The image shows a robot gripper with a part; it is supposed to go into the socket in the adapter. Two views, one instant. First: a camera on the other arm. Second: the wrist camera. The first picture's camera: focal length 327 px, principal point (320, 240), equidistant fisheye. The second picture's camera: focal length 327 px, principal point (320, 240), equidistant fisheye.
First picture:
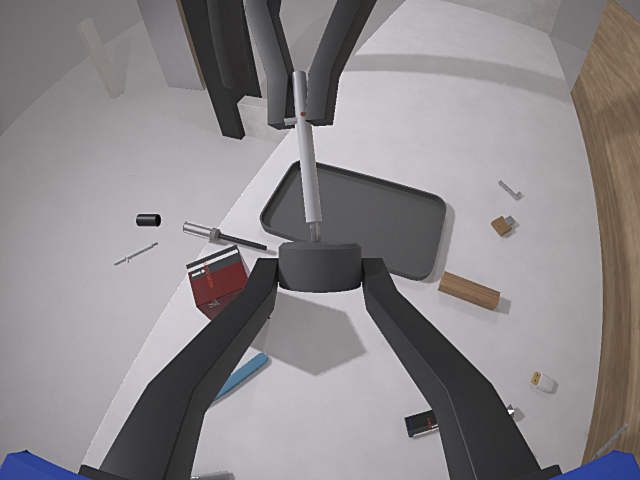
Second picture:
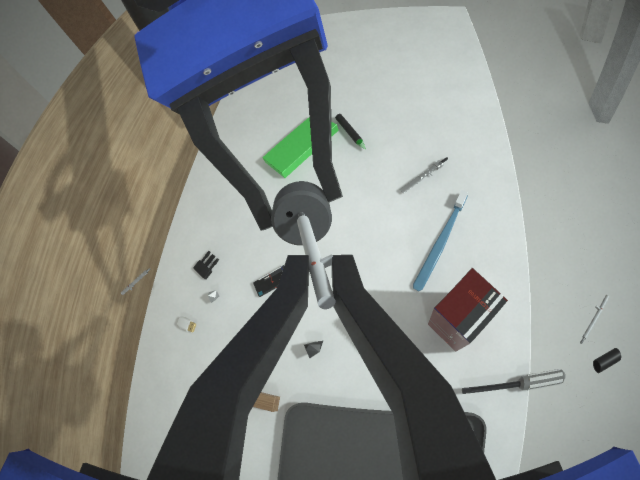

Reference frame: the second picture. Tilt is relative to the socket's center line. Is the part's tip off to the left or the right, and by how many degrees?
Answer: The left, 7°
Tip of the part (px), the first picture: (316, 242)
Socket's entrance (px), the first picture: (331, 243)
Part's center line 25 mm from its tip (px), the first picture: (309, 179)
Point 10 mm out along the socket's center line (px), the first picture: (331, 217)
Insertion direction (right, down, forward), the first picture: [0.00, 1.00, 0.03]
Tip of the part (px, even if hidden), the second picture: (301, 214)
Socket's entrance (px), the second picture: (289, 214)
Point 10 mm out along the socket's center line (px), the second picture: (288, 222)
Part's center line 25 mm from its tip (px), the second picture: (307, 236)
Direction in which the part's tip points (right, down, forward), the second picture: [-0.17, -0.48, 0.86]
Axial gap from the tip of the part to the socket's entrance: 0.3 mm
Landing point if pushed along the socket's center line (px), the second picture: (301, 214)
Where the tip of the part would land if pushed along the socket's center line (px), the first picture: (316, 243)
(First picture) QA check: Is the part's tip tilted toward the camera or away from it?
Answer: The tip is tilted 3° toward the camera.
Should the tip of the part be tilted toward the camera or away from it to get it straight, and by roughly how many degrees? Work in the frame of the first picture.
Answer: Away from the camera, 3°
